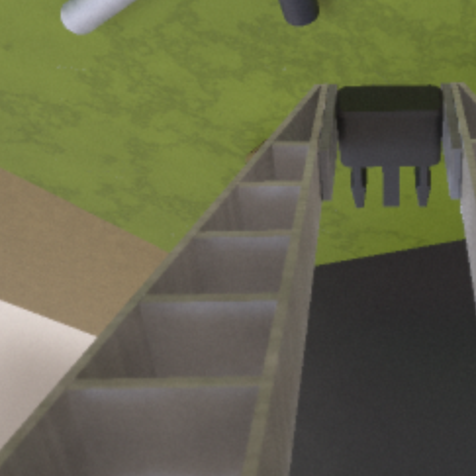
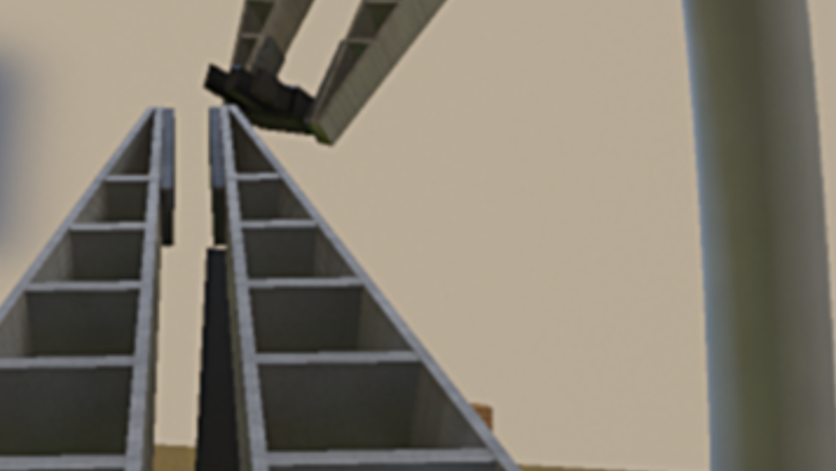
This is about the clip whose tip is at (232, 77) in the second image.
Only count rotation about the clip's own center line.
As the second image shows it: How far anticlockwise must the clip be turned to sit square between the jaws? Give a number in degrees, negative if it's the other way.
0
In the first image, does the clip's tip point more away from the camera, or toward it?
away
